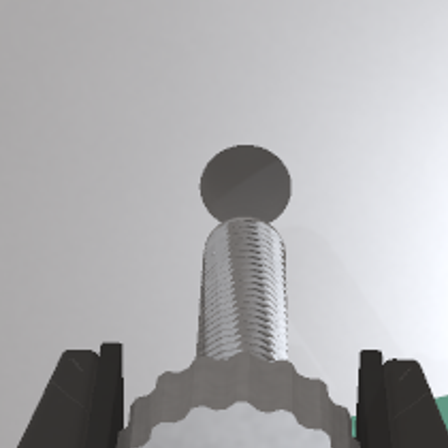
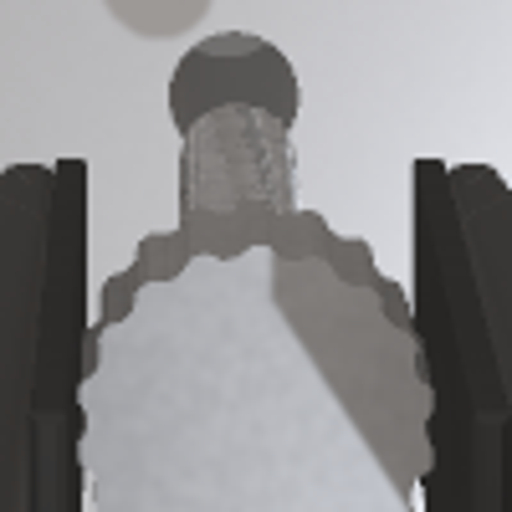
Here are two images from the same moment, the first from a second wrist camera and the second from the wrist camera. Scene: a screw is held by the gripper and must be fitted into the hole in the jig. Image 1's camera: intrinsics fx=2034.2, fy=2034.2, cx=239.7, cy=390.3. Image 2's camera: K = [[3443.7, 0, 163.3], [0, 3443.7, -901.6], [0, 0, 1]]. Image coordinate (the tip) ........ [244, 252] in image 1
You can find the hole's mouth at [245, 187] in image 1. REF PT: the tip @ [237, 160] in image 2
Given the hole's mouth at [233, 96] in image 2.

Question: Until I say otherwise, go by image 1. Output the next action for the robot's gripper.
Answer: It's lined up and straight, so guide it straight in.
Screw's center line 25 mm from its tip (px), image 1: [239, 431]
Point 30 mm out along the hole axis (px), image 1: [240, 379]
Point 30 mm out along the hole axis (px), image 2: [247, 293]
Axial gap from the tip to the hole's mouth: 11.2 mm
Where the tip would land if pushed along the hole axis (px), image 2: [232, 95]
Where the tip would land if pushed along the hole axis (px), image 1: [246, 188]
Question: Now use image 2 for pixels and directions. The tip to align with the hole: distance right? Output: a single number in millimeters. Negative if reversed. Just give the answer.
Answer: +0.1
